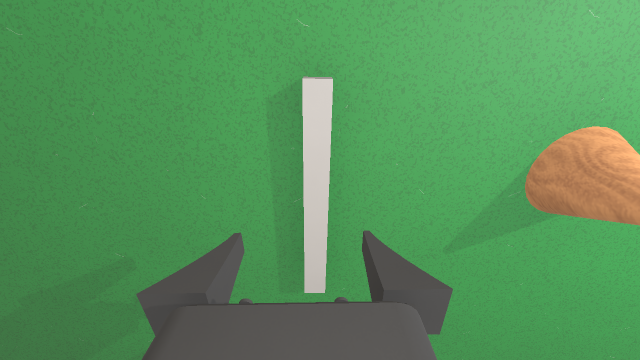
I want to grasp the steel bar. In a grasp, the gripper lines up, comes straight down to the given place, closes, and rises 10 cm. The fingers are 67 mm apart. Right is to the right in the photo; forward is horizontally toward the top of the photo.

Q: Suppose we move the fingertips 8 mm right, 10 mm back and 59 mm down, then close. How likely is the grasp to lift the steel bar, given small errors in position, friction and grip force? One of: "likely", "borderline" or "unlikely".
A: borderline

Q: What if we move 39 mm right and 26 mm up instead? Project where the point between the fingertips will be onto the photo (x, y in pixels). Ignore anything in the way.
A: (383, 277)

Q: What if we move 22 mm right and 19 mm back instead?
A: (341, 266)

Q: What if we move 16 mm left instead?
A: (273, 241)

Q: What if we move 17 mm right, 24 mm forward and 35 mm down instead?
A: (331, 175)
